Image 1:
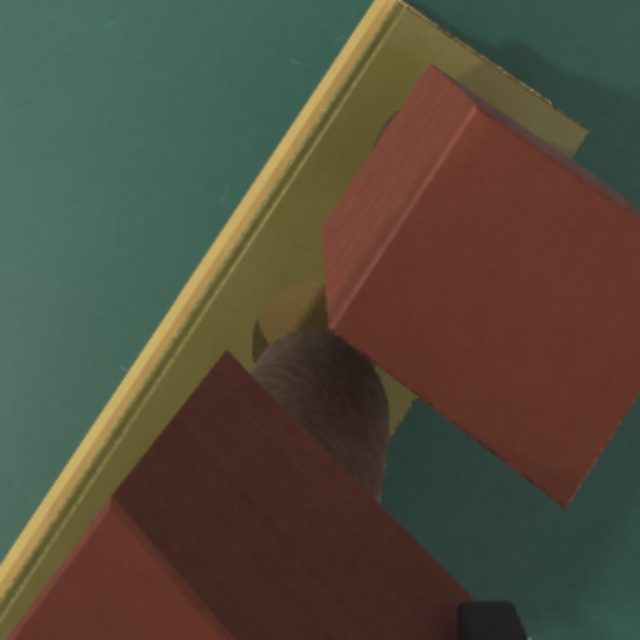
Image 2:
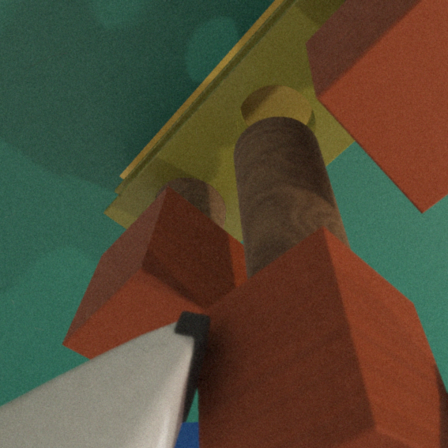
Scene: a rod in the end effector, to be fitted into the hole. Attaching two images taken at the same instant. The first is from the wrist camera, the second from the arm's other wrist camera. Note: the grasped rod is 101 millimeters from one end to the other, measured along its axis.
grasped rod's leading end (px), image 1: (316, 410)
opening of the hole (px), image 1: (315, 349)
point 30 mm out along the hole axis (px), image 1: (317, 429)
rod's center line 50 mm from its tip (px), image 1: (265, 549)
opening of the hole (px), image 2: (276, 125)
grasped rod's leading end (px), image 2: (277, 156)
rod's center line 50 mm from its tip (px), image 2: (302, 278)
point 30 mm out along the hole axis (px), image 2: (277, 164)
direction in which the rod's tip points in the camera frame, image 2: [-0.16, -0.76, 0.62]
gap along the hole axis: 24.0 mm
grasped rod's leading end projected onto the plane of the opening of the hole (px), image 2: (276, 125)
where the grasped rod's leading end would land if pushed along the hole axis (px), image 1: (315, 348)
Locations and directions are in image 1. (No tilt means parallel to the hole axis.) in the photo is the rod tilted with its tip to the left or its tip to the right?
right
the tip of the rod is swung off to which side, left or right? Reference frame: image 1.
right
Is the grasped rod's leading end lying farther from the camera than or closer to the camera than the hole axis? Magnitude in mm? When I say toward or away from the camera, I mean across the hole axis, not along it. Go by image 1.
closer, 0.1 mm
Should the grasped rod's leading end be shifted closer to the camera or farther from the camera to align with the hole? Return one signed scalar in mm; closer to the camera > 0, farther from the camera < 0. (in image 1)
-0.1
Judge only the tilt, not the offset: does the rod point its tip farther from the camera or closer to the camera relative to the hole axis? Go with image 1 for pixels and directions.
farther
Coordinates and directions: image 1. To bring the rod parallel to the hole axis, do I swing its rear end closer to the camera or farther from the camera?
farther
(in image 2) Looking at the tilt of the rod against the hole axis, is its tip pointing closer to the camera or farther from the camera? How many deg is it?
closer, 10 deg
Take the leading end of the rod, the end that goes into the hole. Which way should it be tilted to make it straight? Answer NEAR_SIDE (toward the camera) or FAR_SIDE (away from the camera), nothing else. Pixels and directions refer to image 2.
FAR_SIDE
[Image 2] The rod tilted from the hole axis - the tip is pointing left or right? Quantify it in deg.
left, 6 deg
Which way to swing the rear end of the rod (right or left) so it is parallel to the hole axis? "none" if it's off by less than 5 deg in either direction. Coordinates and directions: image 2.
left
